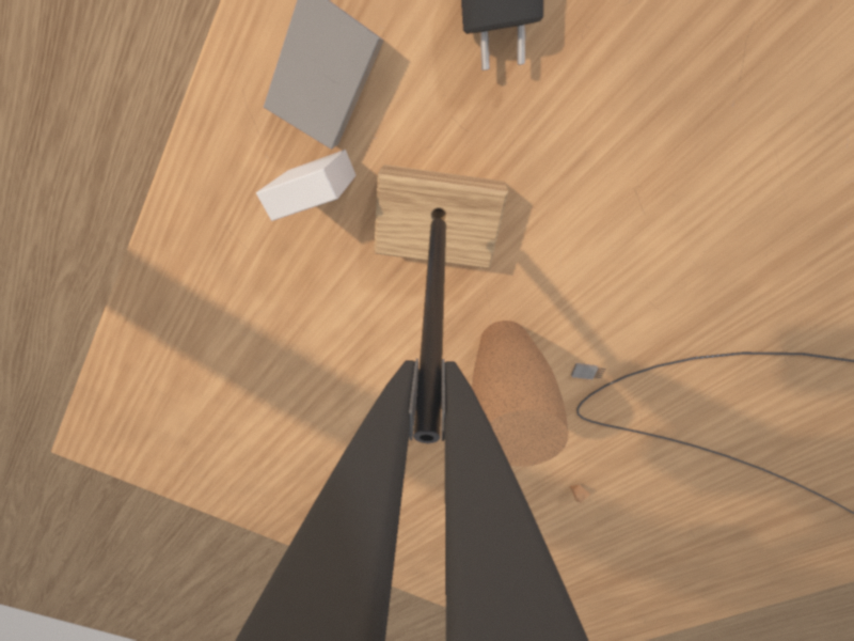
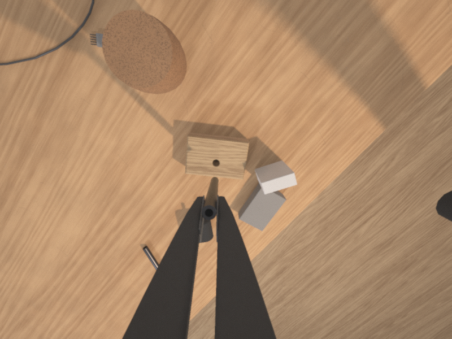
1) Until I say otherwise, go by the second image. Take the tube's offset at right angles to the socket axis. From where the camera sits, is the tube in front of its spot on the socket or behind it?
behind
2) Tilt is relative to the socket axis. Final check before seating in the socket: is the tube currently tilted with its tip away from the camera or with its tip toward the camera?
It is tilted with its tip 13° away from the camera.
